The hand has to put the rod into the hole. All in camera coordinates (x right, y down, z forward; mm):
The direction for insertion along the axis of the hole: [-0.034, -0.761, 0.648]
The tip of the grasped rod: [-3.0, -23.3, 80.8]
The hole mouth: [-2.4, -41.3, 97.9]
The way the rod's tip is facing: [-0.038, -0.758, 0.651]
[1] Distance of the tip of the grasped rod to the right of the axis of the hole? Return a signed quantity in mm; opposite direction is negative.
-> -1.4
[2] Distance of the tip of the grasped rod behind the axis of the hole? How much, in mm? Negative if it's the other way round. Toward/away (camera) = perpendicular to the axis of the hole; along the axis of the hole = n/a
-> -1.4
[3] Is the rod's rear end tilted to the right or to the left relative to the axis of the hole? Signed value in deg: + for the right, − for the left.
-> 0
